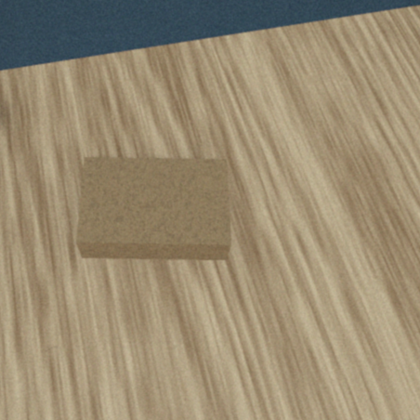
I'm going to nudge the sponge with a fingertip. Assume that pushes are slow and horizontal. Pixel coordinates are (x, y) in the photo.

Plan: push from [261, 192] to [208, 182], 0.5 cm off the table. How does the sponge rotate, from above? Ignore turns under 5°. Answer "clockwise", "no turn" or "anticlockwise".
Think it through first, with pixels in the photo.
In the photo, it goes mostly left.
The center of mass is at [154, 208]. Projected to the push's height, it's at [154, 213].
The push's line passes above the center of mass.
Pushing left, above the center of mass, turns it counterclockwise.
Answer: anticlockwise
